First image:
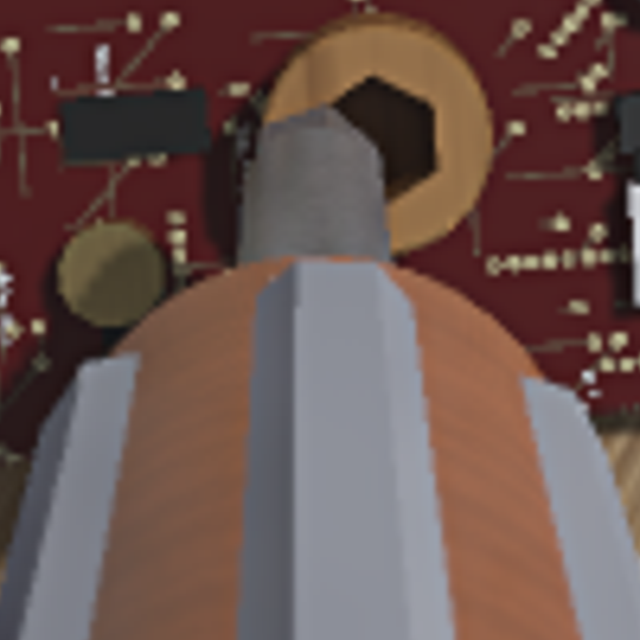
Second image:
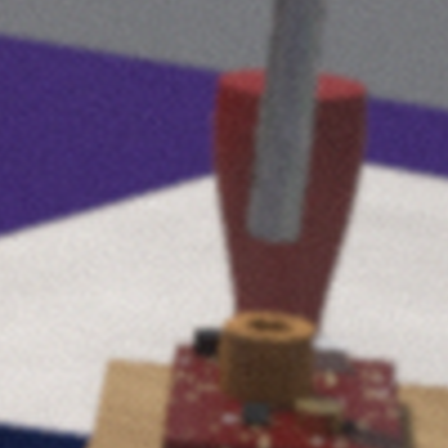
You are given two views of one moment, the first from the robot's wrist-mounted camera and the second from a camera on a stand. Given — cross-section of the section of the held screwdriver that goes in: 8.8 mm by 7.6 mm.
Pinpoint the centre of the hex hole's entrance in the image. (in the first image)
(376, 142)

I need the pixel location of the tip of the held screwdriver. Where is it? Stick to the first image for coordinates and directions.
(313, 168)

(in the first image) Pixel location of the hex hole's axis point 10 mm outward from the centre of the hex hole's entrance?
(378, 159)

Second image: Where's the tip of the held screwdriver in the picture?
(272, 236)

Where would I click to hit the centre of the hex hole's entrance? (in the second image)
(269, 325)

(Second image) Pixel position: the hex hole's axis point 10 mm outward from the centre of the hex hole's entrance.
(272, 267)

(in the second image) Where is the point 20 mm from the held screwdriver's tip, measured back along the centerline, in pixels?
(286, 119)

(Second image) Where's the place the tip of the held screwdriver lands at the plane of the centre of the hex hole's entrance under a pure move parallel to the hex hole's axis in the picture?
(266, 331)

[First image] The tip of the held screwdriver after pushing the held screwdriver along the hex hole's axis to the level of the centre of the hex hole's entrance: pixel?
(314, 140)

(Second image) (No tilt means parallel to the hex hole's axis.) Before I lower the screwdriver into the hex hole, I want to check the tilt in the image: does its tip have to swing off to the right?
Yes

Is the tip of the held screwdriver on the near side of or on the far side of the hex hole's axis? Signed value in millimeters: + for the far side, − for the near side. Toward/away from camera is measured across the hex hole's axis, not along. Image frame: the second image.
-4

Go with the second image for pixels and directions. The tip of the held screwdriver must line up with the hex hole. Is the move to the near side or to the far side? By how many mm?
4 mm to the far side

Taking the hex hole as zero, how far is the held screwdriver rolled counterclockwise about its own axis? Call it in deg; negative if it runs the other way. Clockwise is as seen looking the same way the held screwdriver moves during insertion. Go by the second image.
-16

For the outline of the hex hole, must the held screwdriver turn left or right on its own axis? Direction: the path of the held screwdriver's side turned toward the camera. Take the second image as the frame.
Right
